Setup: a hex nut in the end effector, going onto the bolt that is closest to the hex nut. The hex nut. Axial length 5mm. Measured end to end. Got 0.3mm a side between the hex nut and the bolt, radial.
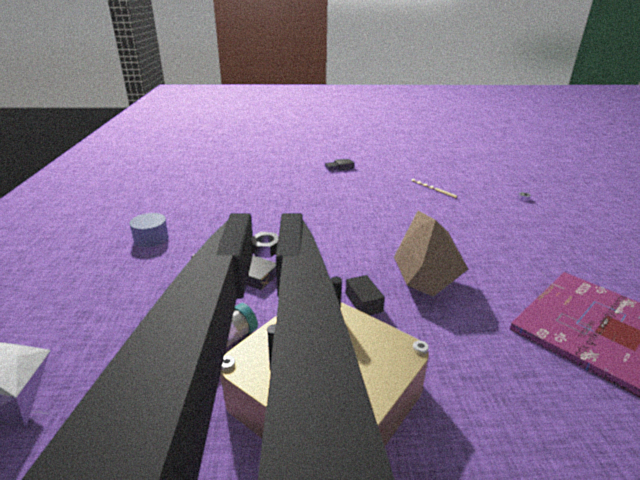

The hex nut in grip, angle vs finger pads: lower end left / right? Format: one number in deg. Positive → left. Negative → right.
0
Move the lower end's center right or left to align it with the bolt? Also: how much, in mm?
1.1 mm right
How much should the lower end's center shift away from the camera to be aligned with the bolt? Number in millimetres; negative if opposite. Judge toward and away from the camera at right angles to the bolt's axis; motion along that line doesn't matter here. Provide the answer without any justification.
-1.5
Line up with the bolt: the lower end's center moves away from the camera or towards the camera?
towards
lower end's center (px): [266, 251]
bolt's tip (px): [273, 328]
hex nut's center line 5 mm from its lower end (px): [265, 239]
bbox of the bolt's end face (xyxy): [266, 323, 280, 333]
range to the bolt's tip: 17.7 cm
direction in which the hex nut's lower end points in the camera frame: [-0.01, 0.87, 0.50]
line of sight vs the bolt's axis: 49°
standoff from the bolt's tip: 35.4 mm
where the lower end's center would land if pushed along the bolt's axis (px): [270, 325]
